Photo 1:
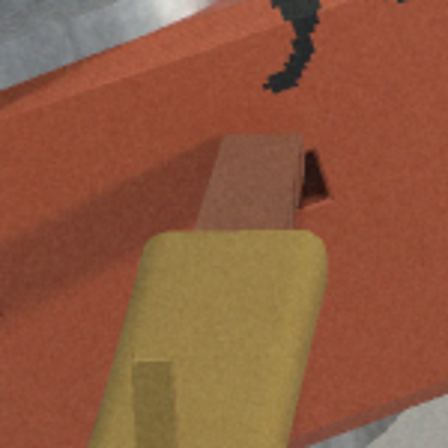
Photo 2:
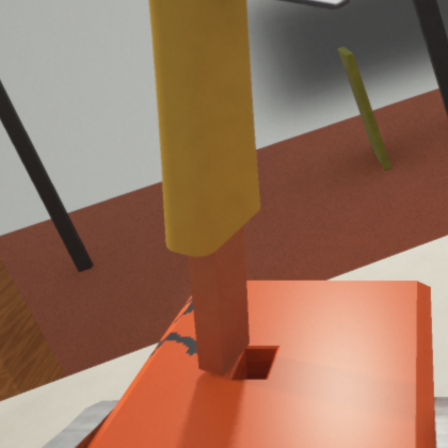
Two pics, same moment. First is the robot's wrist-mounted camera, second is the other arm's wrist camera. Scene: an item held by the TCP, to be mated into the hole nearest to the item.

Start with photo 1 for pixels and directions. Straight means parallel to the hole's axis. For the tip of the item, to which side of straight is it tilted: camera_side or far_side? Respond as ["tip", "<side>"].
["tip", "camera_side"]
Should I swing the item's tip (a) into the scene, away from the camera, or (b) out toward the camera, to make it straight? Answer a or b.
a
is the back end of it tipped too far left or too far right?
left
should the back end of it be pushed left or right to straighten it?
right
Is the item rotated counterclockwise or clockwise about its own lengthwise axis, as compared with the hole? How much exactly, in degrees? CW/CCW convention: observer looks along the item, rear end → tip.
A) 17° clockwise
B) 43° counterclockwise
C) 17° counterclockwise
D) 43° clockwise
A
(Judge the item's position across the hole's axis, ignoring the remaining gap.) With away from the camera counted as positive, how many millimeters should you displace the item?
2.5 mm
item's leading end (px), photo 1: [264, 152]
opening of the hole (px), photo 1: [279, 190]
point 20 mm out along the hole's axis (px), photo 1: [300, 321]
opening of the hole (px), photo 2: [254, 362]
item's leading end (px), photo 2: [225, 357]
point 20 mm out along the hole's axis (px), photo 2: [238, 146]
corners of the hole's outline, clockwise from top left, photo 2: [244, 347], [277, 346], [265, 378], [230, 378]
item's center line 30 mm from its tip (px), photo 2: [202, 25]
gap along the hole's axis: 0.5 mm
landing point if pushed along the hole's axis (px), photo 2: [225, 362]
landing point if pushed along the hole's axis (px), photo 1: [264, 149]
